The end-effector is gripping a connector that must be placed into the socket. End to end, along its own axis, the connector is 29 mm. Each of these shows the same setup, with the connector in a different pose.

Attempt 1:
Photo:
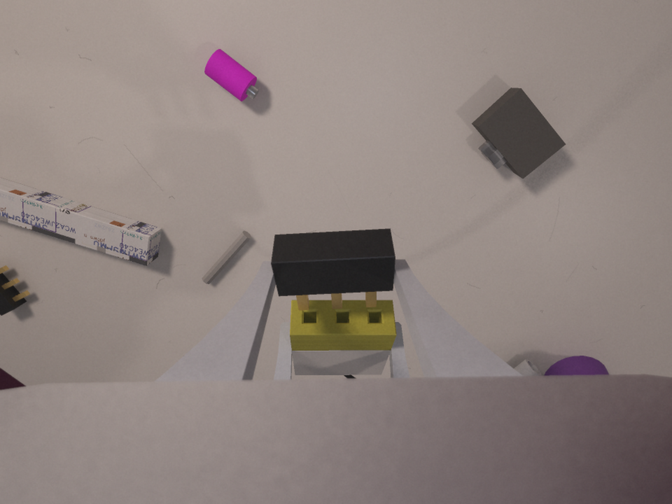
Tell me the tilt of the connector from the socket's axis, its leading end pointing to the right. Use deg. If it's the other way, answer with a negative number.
6
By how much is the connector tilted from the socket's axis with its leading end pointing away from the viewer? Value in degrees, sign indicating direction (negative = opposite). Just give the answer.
-9
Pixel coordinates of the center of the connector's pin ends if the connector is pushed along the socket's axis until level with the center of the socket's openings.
[336, 311]

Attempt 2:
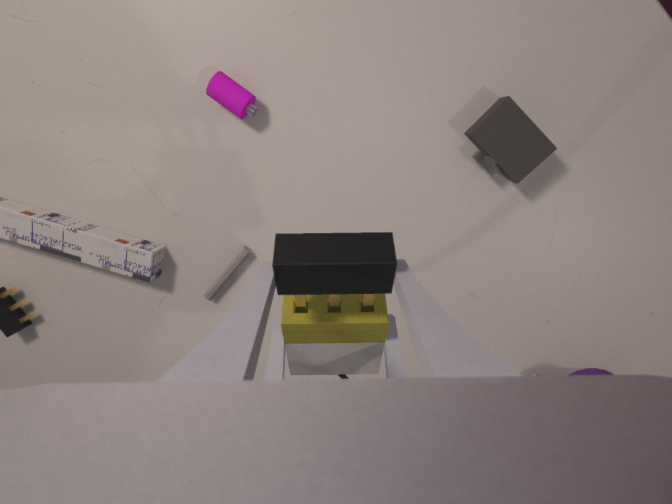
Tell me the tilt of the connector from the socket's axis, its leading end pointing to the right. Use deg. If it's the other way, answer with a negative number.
0
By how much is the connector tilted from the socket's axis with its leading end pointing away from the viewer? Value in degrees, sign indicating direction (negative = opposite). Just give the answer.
0
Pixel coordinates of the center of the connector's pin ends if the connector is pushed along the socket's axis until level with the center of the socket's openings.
[334, 305]

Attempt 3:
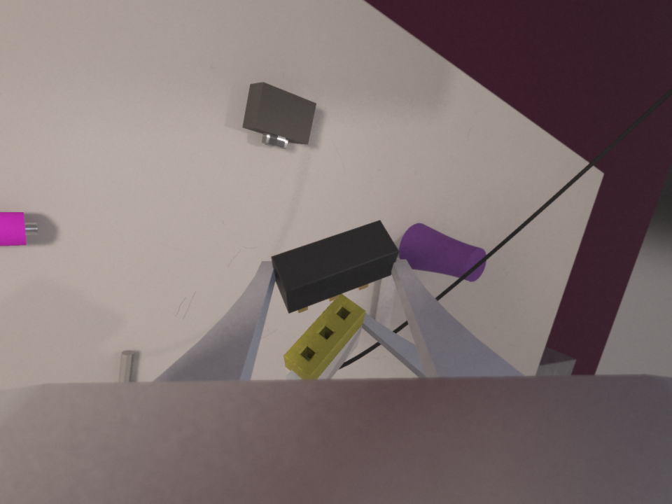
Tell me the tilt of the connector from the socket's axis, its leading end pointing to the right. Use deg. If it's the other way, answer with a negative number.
0
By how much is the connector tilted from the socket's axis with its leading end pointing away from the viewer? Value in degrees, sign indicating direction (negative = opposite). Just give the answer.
2
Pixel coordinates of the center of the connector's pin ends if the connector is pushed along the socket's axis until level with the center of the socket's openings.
[329, 329]

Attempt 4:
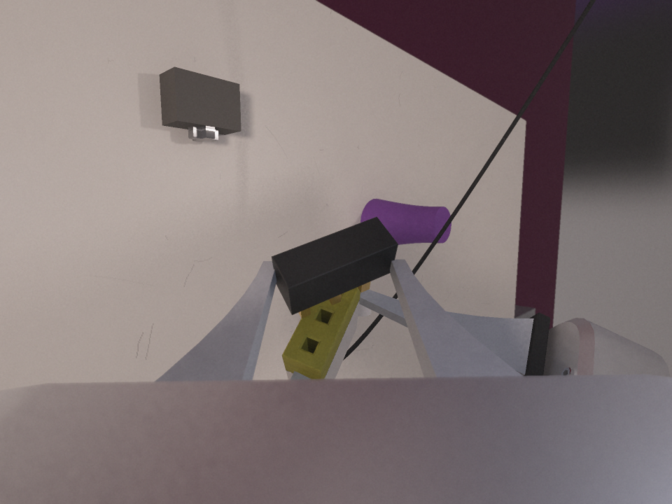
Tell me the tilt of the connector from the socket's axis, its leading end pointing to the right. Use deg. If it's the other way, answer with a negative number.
-1
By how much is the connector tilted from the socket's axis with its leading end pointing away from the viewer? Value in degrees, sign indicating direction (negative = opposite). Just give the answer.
-2
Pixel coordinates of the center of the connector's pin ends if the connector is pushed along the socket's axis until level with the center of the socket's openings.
[334, 300]
